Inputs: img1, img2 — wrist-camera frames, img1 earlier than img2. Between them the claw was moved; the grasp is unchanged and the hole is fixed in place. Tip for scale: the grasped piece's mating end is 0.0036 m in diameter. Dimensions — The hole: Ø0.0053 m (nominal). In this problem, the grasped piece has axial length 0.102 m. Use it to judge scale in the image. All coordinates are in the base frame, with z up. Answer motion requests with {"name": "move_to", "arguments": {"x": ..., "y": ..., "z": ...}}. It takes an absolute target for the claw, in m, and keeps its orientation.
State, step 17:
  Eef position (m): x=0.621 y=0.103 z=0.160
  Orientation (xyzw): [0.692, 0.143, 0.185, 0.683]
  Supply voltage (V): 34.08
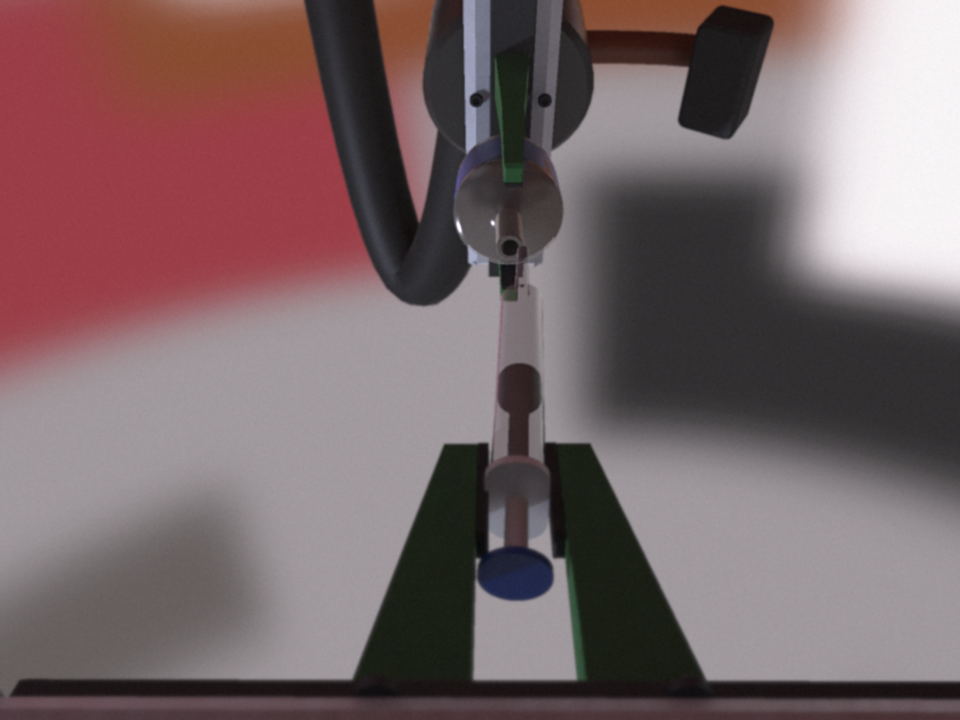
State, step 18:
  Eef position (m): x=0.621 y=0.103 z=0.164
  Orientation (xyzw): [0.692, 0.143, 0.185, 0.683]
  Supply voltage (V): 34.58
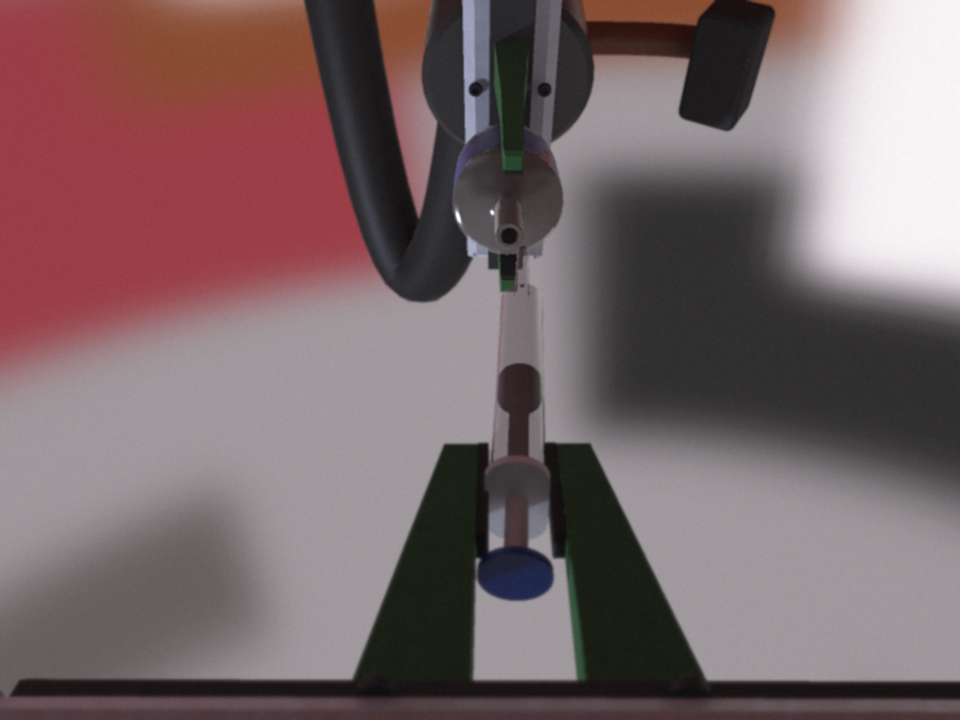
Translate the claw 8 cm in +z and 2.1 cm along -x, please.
{"name": "move_to", "arguments": {"x": 0.600, "y": 0.103, "z": 0.244}}
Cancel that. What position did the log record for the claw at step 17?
x=0.621 y=0.103 z=0.160
